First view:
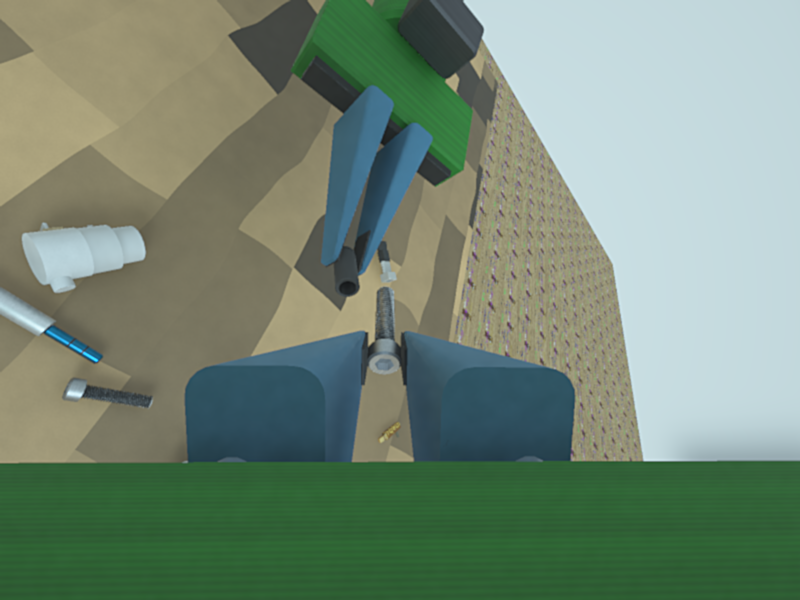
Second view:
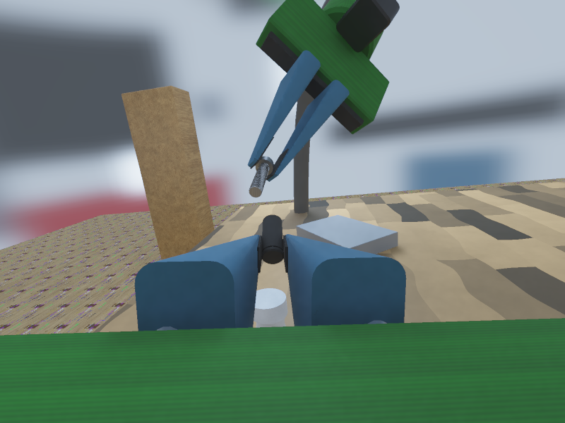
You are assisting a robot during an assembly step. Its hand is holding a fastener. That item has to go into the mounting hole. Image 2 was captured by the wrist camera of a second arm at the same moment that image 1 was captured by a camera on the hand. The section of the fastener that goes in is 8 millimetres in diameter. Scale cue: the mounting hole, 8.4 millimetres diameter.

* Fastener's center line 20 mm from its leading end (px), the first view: [384, 323]
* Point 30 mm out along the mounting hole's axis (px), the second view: [271, 192]
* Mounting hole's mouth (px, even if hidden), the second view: [272, 221]
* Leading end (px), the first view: [385, 293]
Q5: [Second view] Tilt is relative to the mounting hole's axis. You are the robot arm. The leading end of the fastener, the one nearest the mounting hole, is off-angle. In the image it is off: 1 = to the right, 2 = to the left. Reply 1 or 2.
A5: 2
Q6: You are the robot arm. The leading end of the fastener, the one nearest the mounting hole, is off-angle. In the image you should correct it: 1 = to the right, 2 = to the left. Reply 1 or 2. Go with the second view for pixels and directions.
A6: 1
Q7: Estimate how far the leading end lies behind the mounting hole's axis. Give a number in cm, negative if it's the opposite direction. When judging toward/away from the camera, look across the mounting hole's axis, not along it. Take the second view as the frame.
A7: -1.29
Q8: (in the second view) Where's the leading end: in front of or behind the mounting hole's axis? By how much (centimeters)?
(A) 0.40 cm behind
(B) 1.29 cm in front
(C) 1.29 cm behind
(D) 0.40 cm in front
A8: B
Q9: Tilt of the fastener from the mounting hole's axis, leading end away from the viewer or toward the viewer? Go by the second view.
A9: Toward
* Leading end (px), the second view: [255, 192]
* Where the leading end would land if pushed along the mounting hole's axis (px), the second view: [254, 203]
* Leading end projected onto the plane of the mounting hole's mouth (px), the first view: [381, 277]
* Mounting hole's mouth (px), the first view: [347, 288]
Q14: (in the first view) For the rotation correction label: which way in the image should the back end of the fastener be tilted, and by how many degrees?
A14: Right, 8.6°
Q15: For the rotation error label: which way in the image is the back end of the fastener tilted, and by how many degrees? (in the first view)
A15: Left, 8.6°
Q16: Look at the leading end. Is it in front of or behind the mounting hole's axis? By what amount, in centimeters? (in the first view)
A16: In front, 0.27 cm
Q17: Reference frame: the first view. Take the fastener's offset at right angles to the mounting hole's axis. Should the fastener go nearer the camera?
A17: No
